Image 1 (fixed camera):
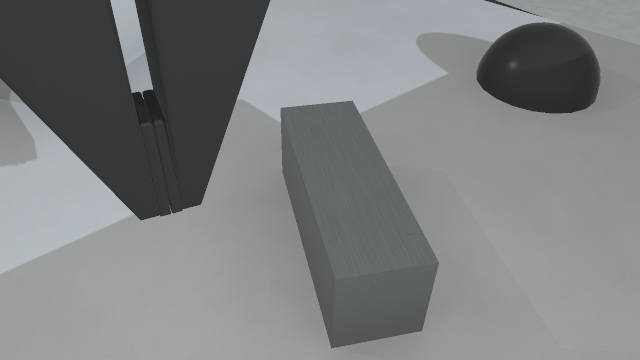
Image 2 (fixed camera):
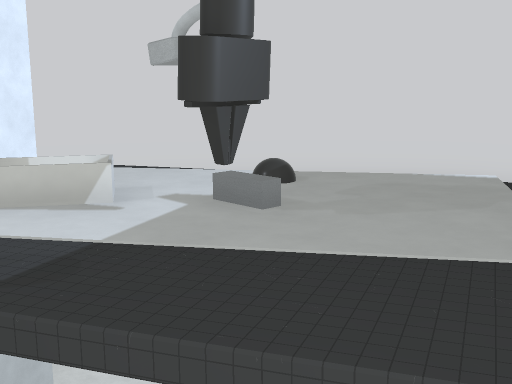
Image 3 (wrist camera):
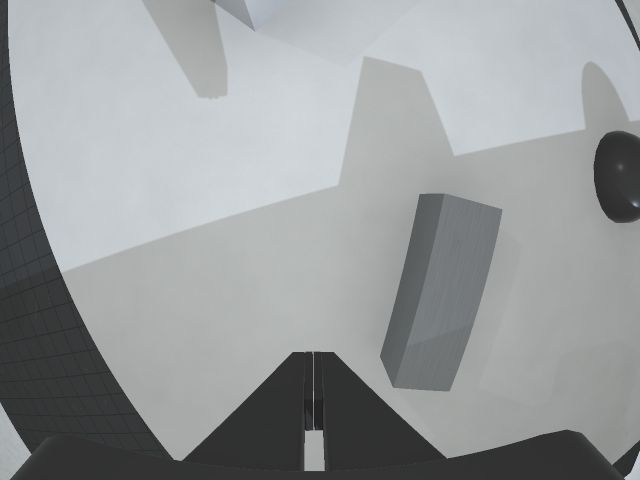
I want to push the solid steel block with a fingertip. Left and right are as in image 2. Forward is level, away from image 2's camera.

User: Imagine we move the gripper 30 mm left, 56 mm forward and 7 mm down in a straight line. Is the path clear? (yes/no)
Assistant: yes
